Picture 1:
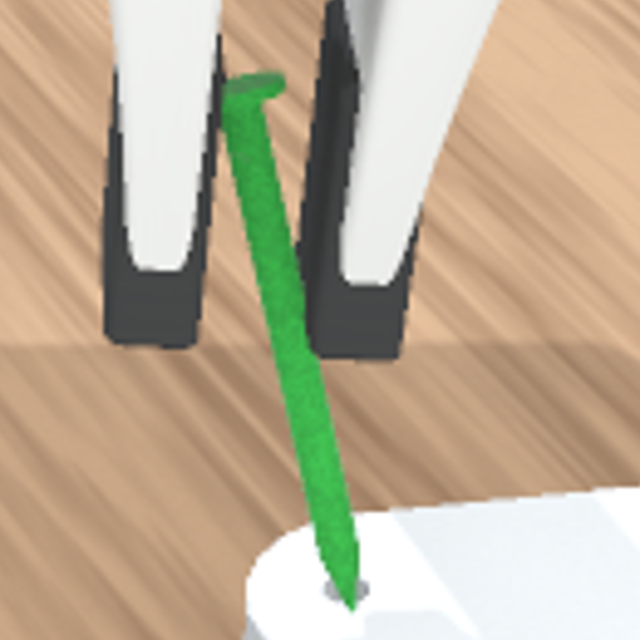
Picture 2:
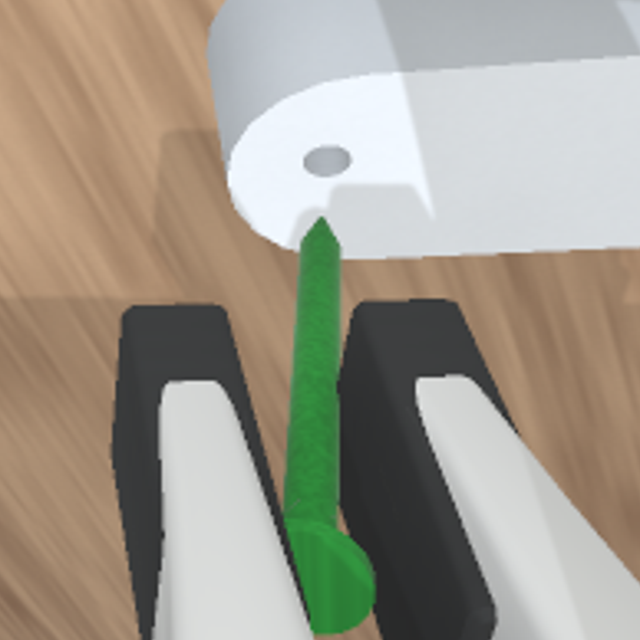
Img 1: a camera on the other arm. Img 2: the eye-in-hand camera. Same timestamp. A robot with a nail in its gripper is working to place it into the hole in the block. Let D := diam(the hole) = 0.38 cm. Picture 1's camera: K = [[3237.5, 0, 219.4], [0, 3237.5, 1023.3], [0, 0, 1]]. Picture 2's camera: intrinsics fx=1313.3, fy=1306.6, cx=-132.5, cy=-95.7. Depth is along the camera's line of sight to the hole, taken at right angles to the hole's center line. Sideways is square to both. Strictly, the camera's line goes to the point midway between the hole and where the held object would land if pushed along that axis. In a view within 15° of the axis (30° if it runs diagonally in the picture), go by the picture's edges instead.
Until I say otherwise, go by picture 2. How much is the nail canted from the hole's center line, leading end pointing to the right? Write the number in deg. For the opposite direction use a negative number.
+7

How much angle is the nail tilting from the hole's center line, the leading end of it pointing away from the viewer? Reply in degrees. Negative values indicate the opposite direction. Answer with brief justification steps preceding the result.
If it were straight, the nail would be seen about 51° from end-on
It's seen about 30° from end-on
Its tail end leans 51 - 30 = 21° toward the viewer, so its leading end points away from the viewer
Answer: +21

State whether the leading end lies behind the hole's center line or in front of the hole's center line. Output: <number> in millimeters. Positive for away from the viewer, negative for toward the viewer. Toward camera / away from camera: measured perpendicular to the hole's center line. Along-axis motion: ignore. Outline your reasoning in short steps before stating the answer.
Picture 2: leading end at (321, 218), hole at (327, 161)
Picture 1: leading end at (352, 611), hole at (346, 589)
Let g be the gap along the axis, d the offset away from picture 2's camera, and s the offset to the right in picture 2
s ≈ -1.5 mm
In picture 2 it looks 4.6 mm out along the axis: 0.75 g + 0.66 d + 0.01 s = 4.6
In picture 1 it looks -1.7 mm out along the axis: 0.8 g - 0.55 d + 0.24 s = -1.7
Solving: g = 1.8 mm, d = 5.0 mm
Answer: +5.0
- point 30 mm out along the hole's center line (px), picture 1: (365, 251)
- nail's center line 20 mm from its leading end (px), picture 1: (296, 361)
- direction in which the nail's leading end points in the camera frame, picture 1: [0.22, 0.87, 0.43]
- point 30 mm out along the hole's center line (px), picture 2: (412, 509)
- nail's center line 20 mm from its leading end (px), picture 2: (316, 363)
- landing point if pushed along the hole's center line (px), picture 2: (318, 202)
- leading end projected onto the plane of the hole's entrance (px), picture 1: (351, 629)

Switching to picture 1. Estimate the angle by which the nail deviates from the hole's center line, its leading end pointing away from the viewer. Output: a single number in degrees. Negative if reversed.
-17

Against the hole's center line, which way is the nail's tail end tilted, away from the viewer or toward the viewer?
away
